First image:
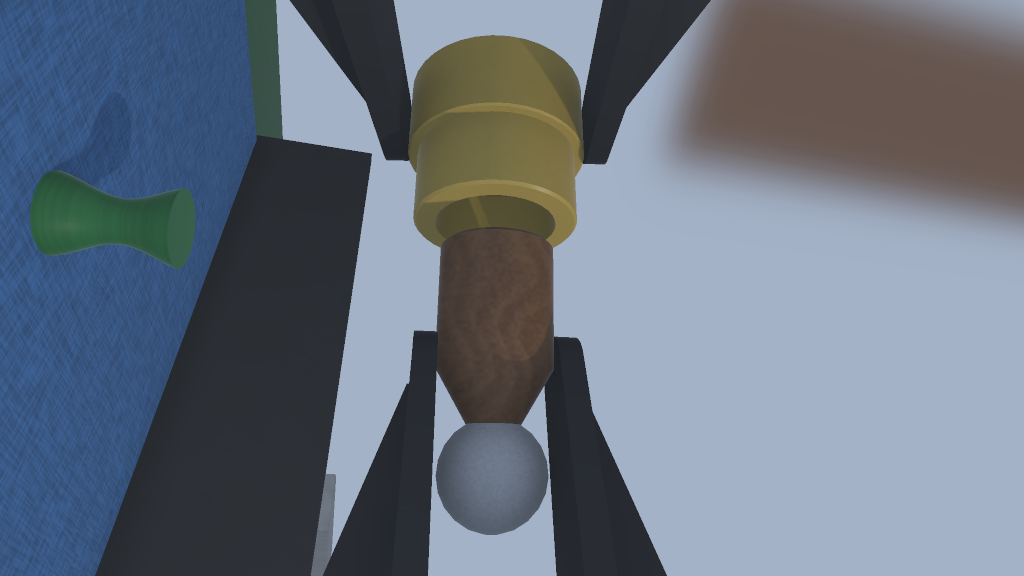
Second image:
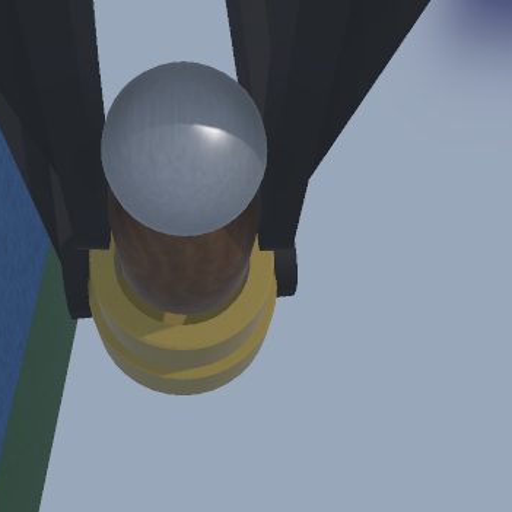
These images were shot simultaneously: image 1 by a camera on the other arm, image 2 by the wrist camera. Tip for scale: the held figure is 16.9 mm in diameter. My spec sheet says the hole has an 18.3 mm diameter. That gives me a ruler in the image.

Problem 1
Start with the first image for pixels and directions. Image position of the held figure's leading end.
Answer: (497, 247)
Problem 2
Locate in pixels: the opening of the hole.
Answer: (495, 226)
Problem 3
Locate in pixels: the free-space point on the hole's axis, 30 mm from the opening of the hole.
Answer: (492, 425)
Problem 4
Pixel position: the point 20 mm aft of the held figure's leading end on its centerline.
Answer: (494, 380)
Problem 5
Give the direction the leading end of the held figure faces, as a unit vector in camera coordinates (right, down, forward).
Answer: [0.01, -0.96, 0.28]
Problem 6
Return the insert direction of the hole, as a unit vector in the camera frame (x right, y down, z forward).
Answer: [0.00, -0.93, 0.36]
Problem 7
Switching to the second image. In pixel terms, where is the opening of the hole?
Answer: (182, 259)
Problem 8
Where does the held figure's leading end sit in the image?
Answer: (184, 251)
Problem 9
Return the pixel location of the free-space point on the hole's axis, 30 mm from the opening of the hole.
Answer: (180, 152)
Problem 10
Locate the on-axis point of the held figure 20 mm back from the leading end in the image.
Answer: (184, 198)
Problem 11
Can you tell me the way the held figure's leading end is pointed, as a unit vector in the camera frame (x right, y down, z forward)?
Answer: [-0.04, 0.07, 1.00]
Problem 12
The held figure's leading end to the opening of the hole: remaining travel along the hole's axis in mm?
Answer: 3.5 mm
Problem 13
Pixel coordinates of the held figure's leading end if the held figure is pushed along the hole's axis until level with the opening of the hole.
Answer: (184, 260)
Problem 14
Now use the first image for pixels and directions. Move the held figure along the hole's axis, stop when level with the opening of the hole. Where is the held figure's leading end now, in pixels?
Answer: (497, 226)
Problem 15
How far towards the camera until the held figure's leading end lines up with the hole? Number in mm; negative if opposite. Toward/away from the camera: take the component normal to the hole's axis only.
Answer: 0.3
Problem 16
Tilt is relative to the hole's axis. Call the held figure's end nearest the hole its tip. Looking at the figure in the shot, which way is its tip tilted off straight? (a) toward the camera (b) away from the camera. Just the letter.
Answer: a
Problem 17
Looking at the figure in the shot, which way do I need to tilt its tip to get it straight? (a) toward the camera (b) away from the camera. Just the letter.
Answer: b
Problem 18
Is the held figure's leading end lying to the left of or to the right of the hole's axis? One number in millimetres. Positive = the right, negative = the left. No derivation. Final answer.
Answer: 0.3
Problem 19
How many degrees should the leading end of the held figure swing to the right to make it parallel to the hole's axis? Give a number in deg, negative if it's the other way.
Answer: 0
